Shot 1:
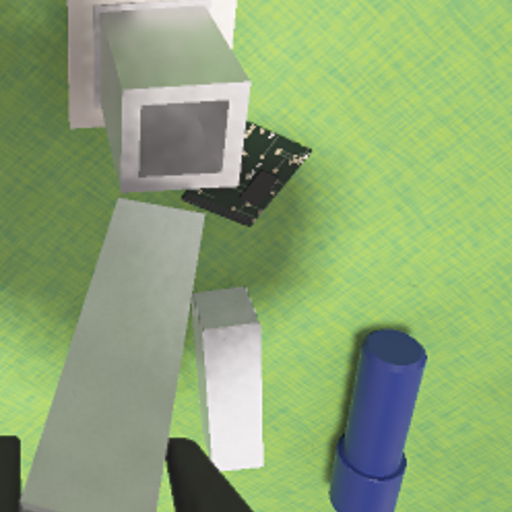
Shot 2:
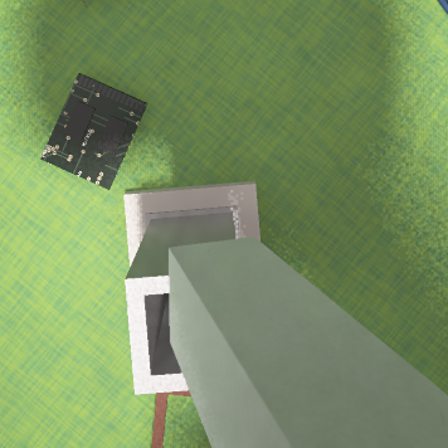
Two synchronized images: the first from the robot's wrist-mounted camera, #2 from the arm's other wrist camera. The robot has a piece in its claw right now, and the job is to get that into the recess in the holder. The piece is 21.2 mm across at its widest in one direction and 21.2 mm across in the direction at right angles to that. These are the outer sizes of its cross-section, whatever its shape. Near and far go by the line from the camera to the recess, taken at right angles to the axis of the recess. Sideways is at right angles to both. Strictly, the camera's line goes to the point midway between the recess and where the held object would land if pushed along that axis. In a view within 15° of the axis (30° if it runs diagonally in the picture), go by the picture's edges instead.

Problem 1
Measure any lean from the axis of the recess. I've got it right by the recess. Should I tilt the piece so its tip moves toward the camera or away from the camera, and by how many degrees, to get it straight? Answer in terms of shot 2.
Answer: Tip toward the camera, 2.7°

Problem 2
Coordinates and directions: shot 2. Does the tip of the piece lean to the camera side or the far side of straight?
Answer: It leans to the far side, by 2.7°.

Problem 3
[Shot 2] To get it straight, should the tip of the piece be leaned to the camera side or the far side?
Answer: Lean it 2.7° to the camera side.

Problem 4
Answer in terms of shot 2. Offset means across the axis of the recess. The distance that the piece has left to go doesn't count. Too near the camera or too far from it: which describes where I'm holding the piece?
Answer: Too near the camera.

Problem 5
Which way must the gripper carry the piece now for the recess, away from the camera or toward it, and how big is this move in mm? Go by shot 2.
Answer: Away from the camera, 20 mm.

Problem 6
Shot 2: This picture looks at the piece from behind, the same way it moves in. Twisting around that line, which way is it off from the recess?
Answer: Clockwise.

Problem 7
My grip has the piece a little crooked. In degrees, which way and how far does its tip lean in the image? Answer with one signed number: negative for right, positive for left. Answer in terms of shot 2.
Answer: 17.5°

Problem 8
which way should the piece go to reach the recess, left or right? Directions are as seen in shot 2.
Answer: left
